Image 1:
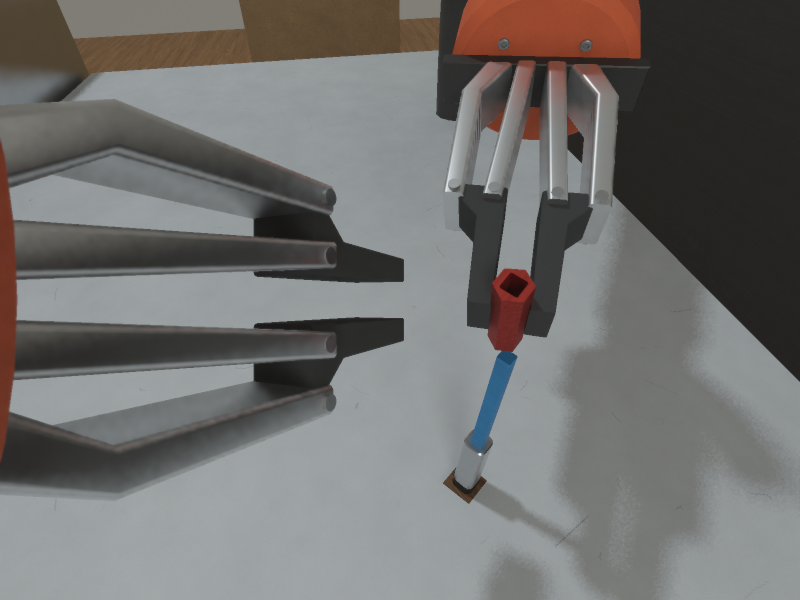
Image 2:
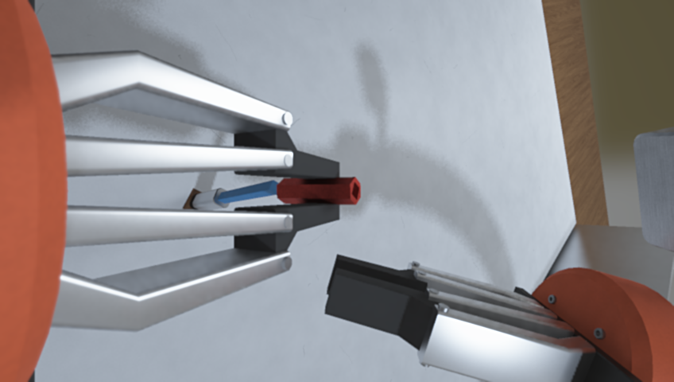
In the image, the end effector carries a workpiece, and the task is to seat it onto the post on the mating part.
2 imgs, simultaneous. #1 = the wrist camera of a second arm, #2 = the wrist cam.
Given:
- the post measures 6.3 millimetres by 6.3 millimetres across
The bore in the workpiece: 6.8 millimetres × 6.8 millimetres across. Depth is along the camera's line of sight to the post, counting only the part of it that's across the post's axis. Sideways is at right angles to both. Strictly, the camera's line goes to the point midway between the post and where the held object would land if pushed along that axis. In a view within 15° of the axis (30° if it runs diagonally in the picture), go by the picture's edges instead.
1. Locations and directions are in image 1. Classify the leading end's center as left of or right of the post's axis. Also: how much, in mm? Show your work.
Leading end at (504, 337), post at (507, 356)
Gap along the axis ≈ 9.3 mm
Pushed straight on, it lands at (500, 352)
Its miss has a component of 8.1 px left
Scale that way ≈ 2.54 px/mm
Offset = 8.1 / 2.54 = 3.2 mm
=> Left, 3.2 mm

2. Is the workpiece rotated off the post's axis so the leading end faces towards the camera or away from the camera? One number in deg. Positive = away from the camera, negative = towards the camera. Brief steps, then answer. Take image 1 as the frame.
If it were straight, the workpiece would be seen about 43° from end-on
It's seen about 23° from end-on
Its back end leans 43 - 23 = 20° towards the camera, so its leading end points away from the camera
=> 20

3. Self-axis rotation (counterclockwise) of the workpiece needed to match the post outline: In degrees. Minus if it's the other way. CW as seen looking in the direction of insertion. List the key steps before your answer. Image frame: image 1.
Across its leading end, its midline runs from (492, 329) to (517, 345)
Matched to the post, that would run from (492, 329) to (517, 346)
So it's rolled about 1° counterclockwise
=> -1

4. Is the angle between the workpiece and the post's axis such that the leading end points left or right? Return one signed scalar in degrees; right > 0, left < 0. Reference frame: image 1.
3
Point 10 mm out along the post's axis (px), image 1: (512, 340)
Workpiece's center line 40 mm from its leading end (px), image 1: (513, 288)
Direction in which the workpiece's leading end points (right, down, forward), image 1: [0.13, 0.46, 0.88]
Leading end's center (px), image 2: (283, 190)
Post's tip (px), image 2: (275, 187)
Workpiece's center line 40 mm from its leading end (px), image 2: (350, 190)
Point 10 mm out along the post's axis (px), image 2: (285, 185)
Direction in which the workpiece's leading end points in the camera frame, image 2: [-0.88, 0.00, 0.47]
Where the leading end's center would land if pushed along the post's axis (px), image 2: (273, 192)
